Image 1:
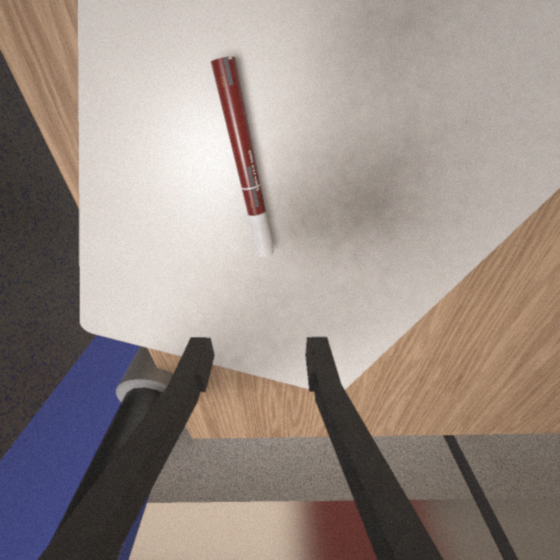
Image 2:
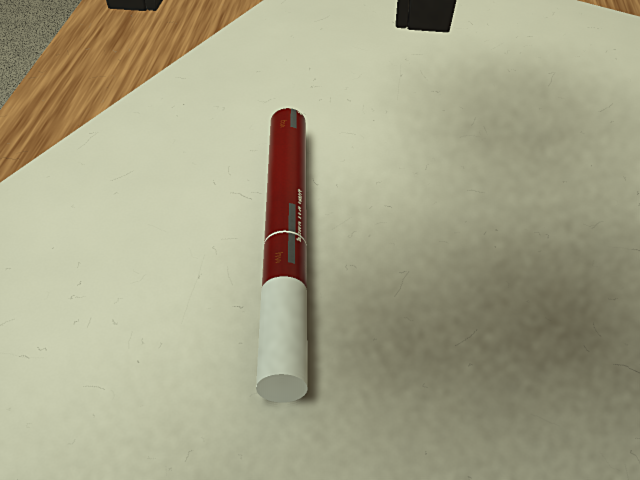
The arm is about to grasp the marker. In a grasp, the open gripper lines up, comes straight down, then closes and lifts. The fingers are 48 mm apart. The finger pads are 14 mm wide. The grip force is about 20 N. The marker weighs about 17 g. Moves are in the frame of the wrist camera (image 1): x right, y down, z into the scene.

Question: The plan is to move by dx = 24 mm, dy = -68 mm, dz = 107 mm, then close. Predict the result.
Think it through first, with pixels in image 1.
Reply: Open fingertips: (269, 244) and (320, 244)
Their height above the table: 4 mm
Way in: a finger hits the marker at (265, 256).
Answer: A finger hits the marker on the way in.
